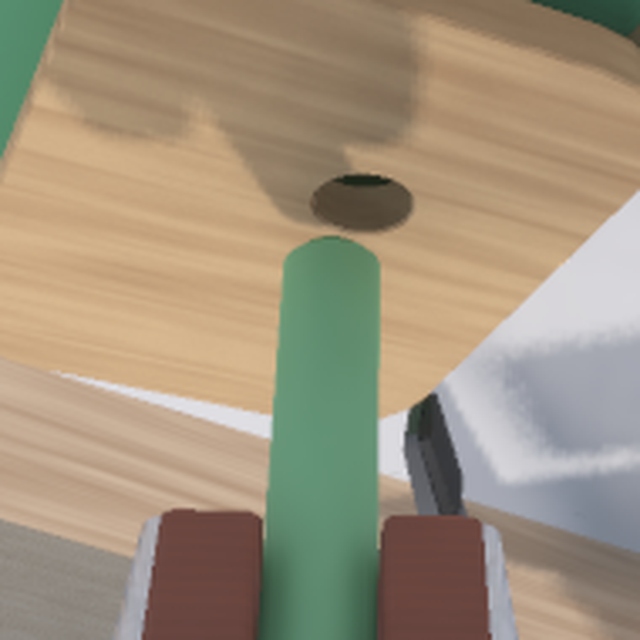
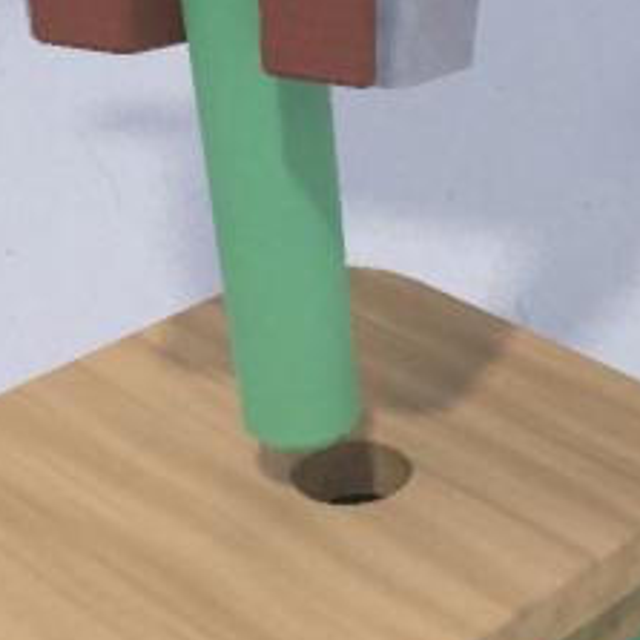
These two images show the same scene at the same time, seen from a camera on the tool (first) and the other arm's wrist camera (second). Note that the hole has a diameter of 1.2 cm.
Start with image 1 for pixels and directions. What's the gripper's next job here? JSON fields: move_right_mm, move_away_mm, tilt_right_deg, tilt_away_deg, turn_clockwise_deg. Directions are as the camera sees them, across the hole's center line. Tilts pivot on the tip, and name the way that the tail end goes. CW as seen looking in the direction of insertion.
{"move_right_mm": 3.5, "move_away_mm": -2.8, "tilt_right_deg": 0, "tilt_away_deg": 2, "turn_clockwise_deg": 0}
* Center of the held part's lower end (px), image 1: (332, 255)
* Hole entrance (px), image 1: (363, 205)
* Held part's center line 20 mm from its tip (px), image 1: (326, 410)
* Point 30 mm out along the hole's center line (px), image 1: (357, 444)
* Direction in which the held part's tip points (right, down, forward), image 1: [-0.01, -0.71, 0.70]
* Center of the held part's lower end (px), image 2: (302, 431)
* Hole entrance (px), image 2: (352, 469)
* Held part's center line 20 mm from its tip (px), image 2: (279, 235)
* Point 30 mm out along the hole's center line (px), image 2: (318, 181)
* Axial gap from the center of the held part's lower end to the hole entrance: 5.4 mm
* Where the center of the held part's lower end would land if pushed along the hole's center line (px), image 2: (309, 477)
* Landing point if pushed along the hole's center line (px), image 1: (333, 217)
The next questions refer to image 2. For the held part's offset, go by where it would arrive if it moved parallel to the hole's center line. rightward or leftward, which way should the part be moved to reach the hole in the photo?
rightward
